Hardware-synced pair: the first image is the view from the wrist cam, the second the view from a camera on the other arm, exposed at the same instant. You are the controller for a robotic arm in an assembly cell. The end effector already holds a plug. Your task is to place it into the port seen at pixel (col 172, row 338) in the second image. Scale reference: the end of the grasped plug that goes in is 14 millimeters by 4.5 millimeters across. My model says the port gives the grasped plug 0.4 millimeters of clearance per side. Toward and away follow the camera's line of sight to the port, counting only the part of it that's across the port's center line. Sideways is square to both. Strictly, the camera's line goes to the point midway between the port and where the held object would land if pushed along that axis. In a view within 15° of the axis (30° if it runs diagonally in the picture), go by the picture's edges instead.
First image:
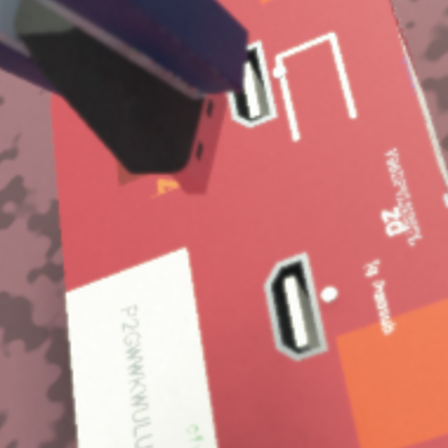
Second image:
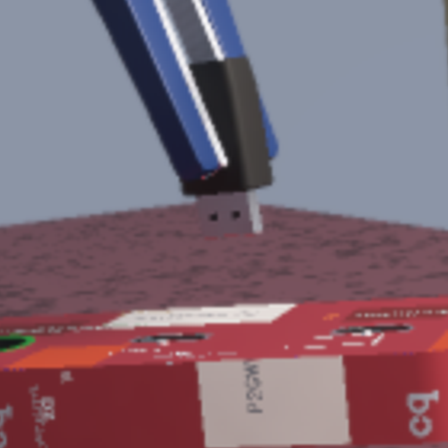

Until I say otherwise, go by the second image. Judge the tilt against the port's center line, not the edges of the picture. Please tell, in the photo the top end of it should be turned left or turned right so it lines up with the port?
right

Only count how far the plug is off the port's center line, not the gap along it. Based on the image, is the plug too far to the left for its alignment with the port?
No
